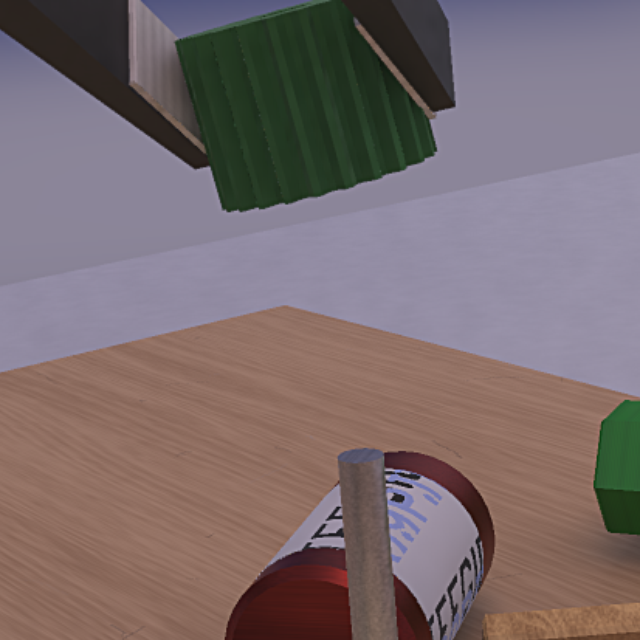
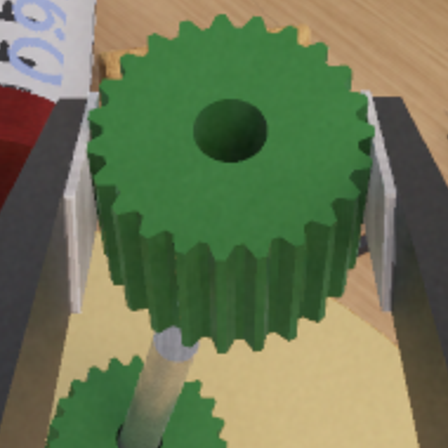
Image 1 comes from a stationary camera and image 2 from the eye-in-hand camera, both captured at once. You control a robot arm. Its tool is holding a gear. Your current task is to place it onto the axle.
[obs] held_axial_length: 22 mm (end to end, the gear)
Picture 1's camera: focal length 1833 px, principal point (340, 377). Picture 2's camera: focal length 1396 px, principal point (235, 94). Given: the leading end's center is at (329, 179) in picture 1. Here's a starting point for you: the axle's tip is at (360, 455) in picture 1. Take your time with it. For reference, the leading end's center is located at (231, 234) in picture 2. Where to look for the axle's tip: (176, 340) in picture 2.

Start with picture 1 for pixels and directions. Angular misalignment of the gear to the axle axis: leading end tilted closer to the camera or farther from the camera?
Closer
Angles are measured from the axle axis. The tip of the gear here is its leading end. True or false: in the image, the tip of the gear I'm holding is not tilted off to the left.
True
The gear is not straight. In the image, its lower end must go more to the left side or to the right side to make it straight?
left
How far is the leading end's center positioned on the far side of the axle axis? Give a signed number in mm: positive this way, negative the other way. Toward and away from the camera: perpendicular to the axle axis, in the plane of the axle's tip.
-4.3
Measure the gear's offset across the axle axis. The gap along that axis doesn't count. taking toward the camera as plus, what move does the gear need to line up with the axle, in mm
-4.3 mm
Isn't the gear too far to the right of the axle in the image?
No
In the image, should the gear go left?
No
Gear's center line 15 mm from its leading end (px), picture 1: (298, 66)
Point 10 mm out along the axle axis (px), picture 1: (354, 385)
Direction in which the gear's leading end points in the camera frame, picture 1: [0.26, 0.94, 0.22]
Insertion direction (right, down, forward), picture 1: [0.08, 0.96, 0.27]
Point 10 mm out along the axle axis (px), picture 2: (188, 309)
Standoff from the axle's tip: 39.1 mm
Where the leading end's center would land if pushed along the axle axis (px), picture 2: (177, 370)
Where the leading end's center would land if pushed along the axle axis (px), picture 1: (353, 465)
